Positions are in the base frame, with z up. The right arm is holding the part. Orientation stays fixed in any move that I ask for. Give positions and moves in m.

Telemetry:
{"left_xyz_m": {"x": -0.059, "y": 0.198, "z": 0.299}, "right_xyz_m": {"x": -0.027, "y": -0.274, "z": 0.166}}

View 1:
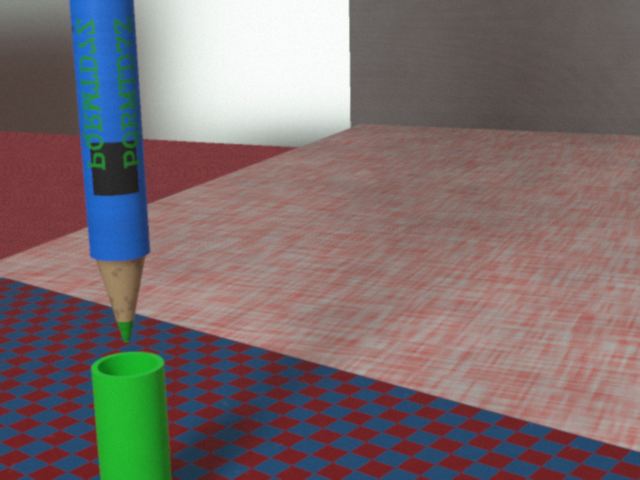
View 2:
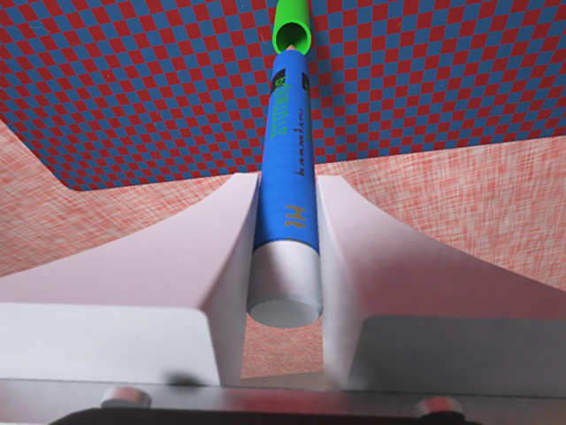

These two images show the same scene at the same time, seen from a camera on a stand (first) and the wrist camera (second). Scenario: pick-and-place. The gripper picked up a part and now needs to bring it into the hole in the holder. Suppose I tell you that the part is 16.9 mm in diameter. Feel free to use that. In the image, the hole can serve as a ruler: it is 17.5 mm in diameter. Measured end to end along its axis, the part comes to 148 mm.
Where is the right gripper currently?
{"x": -0.027, "y": -0.274, "z": 0.166}
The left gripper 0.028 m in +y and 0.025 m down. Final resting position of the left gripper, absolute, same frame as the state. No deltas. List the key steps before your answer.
Now at {"x": -0.059, "y": 0.198, "z": 0.299}
Move by {"x": 0.000, "y": 0.028, "z": -0.025}
x: -0.059 + 0.000 = -0.059
y: 0.198 + 0.028 = 0.226
z: 0.299 - 0.025 = 0.274
Answer: {"x": -0.059, "y": 0.226, "z": 0.274}
